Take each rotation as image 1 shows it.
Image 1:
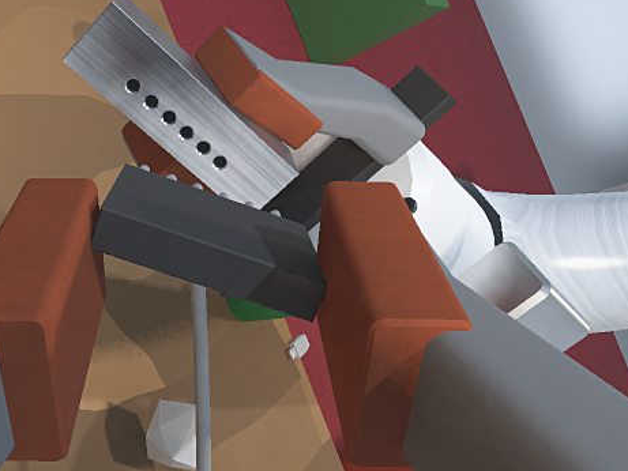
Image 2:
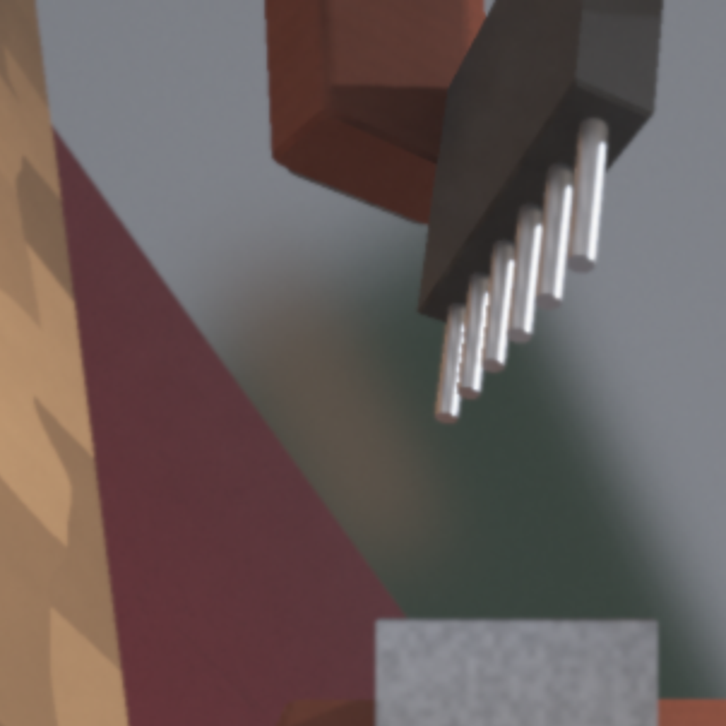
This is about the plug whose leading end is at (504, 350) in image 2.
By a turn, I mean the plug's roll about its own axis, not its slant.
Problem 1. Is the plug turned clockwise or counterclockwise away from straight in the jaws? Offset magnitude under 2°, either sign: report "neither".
Clockwise
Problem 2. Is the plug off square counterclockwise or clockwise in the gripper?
Clockwise
